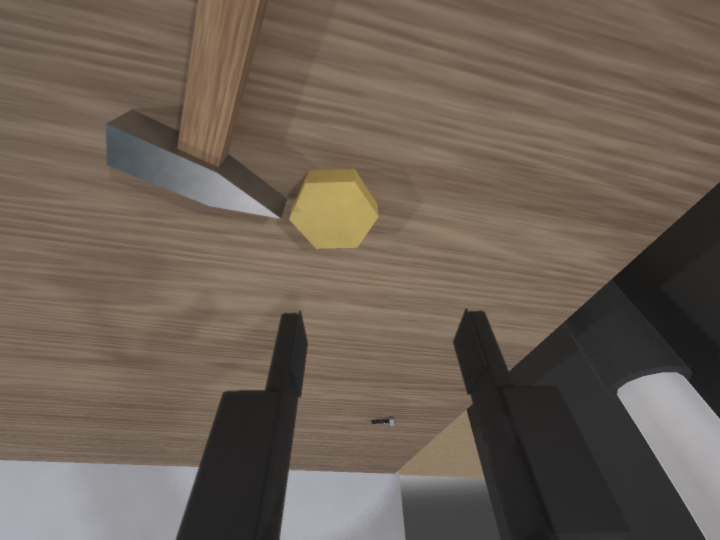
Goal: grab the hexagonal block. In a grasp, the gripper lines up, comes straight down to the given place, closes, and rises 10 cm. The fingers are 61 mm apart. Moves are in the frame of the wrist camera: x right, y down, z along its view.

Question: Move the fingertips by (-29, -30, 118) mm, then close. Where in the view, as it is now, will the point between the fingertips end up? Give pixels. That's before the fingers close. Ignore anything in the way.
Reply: (334, 260)

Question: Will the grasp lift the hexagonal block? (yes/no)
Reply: no

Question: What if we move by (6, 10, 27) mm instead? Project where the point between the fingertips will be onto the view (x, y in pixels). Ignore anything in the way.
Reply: (391, 336)

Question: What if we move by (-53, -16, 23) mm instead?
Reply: (266, 283)
